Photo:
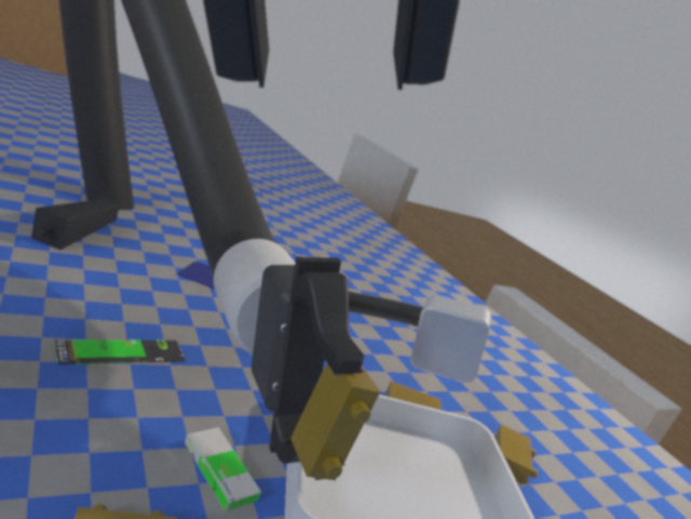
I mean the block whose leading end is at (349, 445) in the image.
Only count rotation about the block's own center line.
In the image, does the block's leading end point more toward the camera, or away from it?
Toward
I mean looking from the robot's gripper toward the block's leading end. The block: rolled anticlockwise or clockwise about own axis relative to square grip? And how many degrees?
16 degrees anticlockwise
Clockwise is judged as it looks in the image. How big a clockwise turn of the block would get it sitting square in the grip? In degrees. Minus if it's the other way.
-16
